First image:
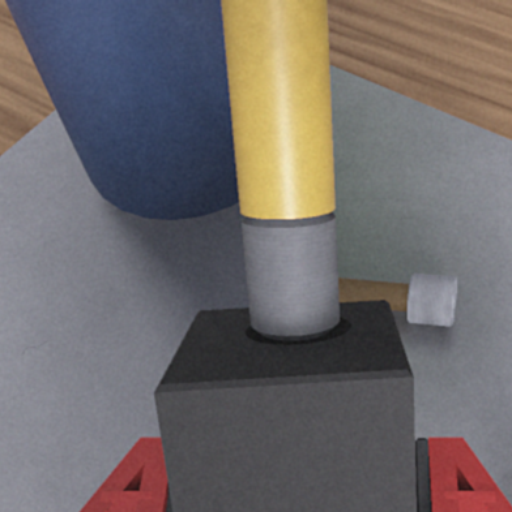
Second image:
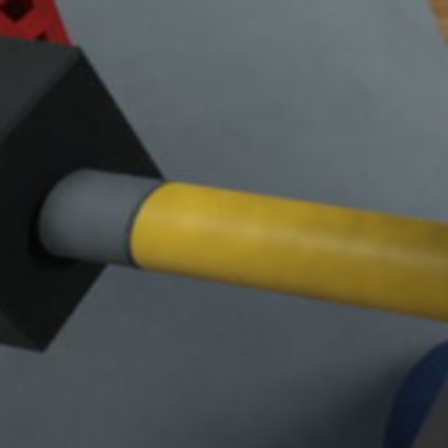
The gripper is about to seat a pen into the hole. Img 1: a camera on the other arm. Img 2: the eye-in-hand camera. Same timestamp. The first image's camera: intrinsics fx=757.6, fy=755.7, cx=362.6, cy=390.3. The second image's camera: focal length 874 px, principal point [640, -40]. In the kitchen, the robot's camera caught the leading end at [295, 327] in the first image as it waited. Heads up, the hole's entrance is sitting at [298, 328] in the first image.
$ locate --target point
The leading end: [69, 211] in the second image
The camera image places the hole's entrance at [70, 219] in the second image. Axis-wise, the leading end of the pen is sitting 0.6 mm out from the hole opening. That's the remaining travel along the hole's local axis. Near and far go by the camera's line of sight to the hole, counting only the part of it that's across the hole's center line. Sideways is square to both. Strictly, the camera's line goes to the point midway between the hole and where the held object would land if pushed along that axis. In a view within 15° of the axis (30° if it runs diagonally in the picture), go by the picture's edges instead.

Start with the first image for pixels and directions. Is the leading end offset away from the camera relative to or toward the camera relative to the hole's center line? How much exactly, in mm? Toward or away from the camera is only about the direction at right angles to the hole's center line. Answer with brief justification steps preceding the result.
The first image: leading end at [295, 327], hole at [298, 328]
The second image: leading end at [69, 211], hole at [70, 219]
Let g be the gap along the axis, d the offset away from the first image's camera, and s the offset to the right in the first image
s ≈ -0.3 mm
In the first image it looks 0.0 mm out along the axis: 0.96 g + 0.29 d = 0.0
In the second image it looks -1.0 mm across the axis (down is positive): 0.41 d + 0.91 s = -1.0
Solving: g = 0.5 mm, d = -1.8 mm
=> toward, 1.8 mm
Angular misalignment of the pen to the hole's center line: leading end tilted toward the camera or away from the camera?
away
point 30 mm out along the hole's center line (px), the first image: [277, 71]
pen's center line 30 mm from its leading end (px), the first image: [278, 64]
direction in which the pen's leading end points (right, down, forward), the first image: [0.02, 0.91, 0.41]
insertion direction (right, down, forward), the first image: [0.04, 0.93, 0.37]
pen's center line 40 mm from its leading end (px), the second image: [344, 255]
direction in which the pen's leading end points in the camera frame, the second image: [-0.97, -0.07, 0.21]
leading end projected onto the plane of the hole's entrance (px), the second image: [65, 210]
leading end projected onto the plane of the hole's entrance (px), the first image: [296, 332]
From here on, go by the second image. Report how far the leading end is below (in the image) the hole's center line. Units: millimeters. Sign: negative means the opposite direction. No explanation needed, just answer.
-1.0
